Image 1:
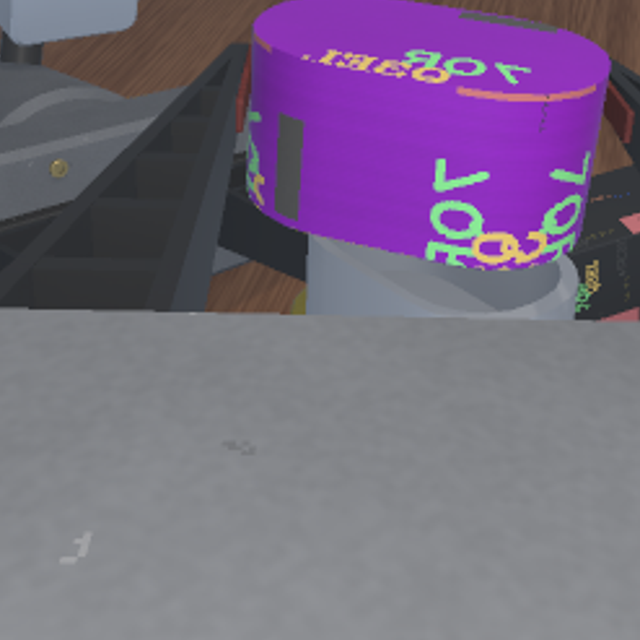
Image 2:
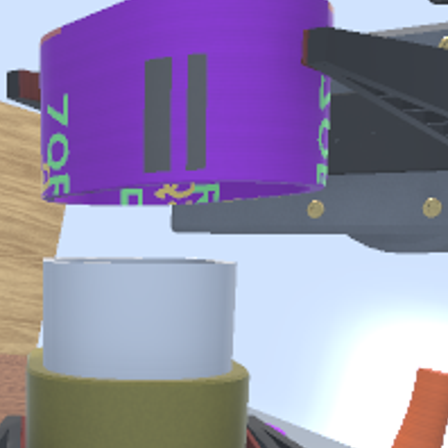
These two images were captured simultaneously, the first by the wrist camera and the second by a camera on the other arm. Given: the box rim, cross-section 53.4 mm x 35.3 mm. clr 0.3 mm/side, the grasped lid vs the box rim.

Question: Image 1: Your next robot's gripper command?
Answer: Swing the grasped lid's rear end 2° left, pivoting on its leading end. Twist it 32° clockwise, as seen from its rear end. Move the grasped lid 5.2 mm right and 5.9 mm away from the camera. Then push it straight on.

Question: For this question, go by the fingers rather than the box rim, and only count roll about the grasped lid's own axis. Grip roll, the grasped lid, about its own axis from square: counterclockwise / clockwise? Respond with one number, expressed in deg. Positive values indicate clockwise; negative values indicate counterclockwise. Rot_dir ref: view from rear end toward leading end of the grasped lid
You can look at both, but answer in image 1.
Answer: 18

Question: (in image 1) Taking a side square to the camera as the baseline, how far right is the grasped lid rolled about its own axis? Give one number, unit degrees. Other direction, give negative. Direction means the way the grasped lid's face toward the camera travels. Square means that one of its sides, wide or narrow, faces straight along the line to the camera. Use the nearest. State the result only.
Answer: -11
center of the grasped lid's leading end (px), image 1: (413, 197)
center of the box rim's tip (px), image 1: (438, 245)
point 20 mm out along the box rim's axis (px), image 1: (446, 145)
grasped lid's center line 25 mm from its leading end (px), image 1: (427, 62)
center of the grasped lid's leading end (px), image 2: (175, 195)
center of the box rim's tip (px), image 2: (133, 260)
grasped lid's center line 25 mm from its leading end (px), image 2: (177, 55)
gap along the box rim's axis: 12.1 mm
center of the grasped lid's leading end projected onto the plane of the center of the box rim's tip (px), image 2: (173, 260)
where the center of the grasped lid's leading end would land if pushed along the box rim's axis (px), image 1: (408, 258)
